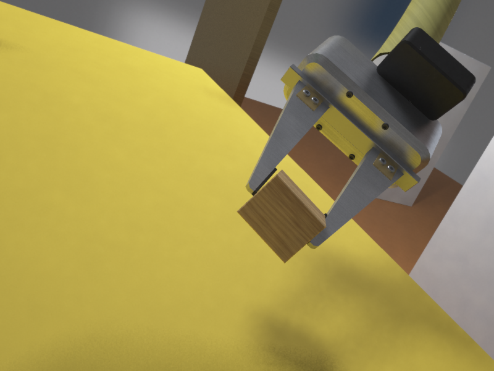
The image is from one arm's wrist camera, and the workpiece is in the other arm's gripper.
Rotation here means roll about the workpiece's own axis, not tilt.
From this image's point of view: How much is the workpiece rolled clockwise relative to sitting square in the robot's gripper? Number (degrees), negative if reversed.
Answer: 4.7
